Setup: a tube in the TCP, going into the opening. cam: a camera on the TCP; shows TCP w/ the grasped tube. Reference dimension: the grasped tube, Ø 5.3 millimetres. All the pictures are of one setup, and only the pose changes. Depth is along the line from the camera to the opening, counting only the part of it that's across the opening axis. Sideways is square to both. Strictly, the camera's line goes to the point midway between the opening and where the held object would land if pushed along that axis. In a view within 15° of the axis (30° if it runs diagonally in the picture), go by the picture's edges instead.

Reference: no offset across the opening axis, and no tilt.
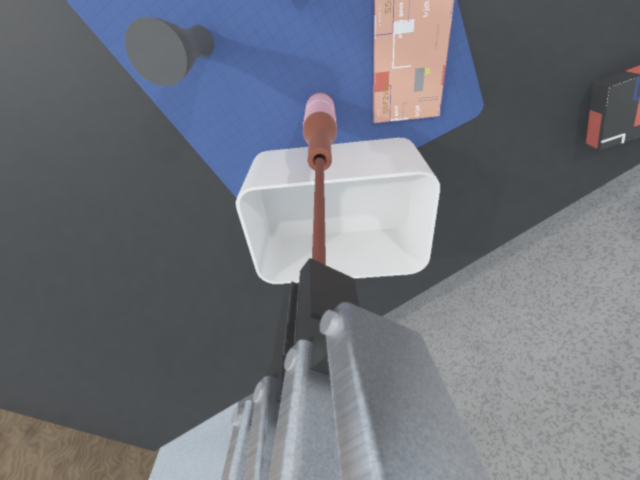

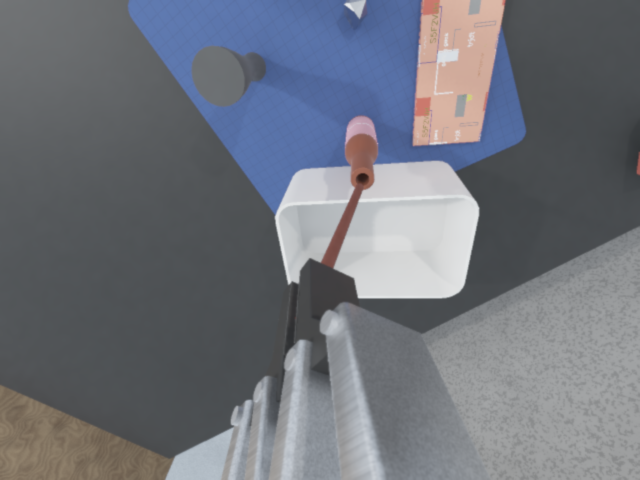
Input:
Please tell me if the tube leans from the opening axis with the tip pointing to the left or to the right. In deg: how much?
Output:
Right, 8°
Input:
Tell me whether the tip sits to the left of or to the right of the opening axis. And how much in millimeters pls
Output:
Left, 2.0 mm
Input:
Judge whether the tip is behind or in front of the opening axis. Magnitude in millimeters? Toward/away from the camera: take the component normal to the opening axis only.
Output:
Behind, 2.8 mm
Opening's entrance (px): (362, 179)
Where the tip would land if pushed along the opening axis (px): (359, 183)

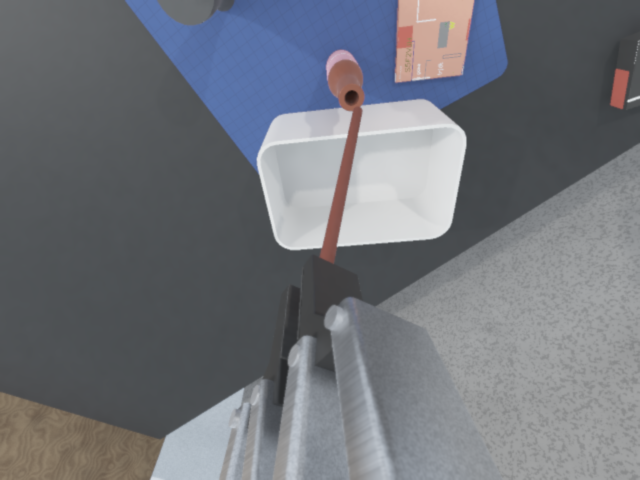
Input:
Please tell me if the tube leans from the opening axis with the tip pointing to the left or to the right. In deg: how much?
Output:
Right, 11°
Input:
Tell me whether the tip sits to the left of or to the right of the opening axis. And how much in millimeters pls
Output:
Right, 1.3 mm
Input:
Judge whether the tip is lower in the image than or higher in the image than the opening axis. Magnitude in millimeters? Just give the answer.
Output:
Lower, 0.9 mm
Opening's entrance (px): (351, 98)
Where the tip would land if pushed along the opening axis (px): (353, 99)

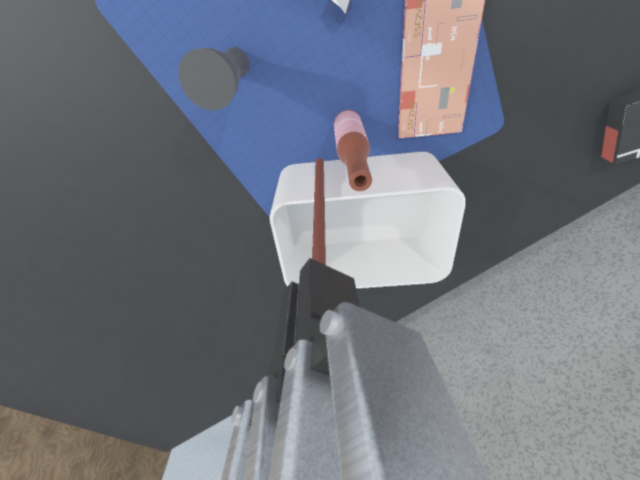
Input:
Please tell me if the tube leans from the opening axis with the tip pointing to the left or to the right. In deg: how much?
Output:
0°
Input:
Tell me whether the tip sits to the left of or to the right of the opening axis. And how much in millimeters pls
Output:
Left, 24.0 mm
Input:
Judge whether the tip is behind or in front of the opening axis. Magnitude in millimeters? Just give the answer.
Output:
In front, 19.7 mm
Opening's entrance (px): (360, 181)
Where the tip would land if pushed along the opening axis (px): (319, 158)

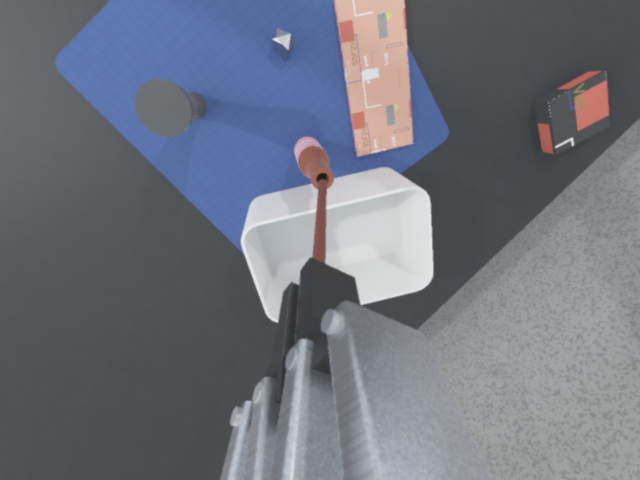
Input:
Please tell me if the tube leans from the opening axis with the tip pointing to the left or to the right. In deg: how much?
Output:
Right, 10°
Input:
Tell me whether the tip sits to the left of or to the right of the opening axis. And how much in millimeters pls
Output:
Left, 1.2 mm
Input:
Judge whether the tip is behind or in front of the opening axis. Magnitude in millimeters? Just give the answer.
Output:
In front, 0.8 mm
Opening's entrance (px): (322, 179)
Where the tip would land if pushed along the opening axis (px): (320, 179)

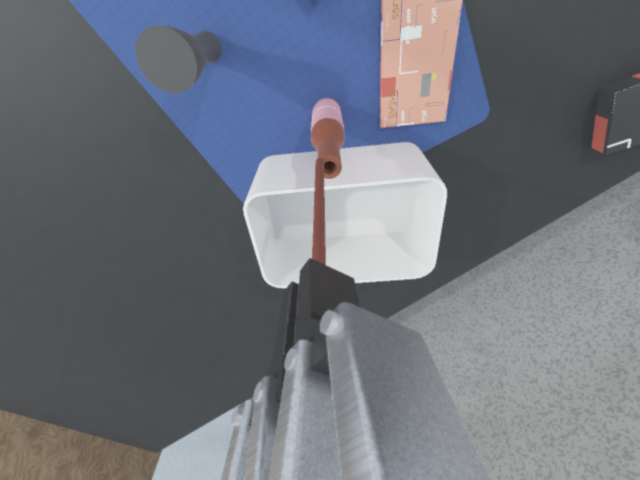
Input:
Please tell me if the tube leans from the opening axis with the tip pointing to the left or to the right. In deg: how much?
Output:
0°
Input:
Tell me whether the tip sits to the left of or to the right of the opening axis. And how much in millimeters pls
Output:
Left, 5.9 mm
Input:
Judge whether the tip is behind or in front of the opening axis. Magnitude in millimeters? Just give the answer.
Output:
In front, 4.1 mm
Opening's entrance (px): (329, 167)
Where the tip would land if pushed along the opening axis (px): (319, 161)

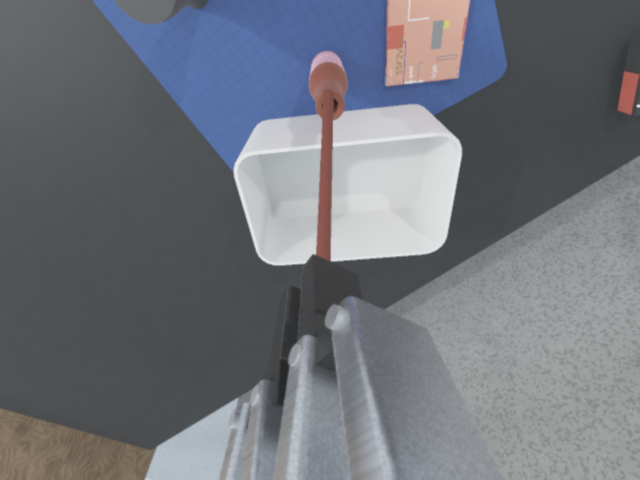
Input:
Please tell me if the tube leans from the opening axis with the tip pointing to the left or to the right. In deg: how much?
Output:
Right, 2°
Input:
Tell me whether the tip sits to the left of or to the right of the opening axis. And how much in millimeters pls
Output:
Left, 1.0 mm
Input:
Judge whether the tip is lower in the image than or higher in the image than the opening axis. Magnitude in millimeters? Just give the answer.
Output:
Higher, 6.3 mm
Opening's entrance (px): (330, 106)
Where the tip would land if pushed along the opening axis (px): (328, 93)

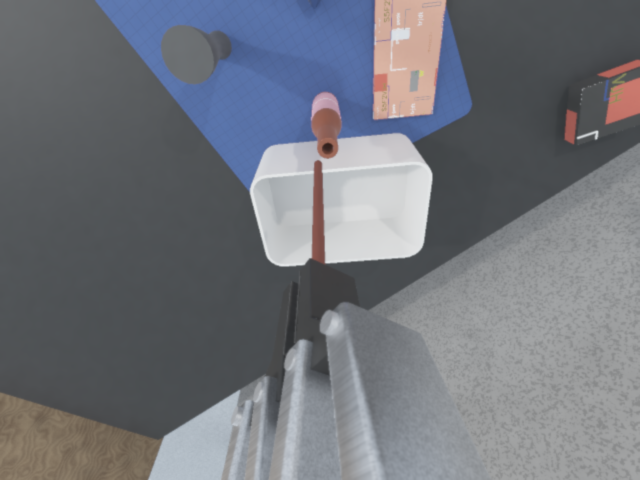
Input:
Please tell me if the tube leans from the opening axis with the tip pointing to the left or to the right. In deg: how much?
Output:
0°
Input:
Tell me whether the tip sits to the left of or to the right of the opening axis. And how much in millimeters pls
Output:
Left, 6.7 mm
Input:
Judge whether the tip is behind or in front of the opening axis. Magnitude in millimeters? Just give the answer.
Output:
In front, 4.1 mm
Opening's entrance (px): (327, 148)
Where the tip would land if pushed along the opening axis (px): (318, 143)
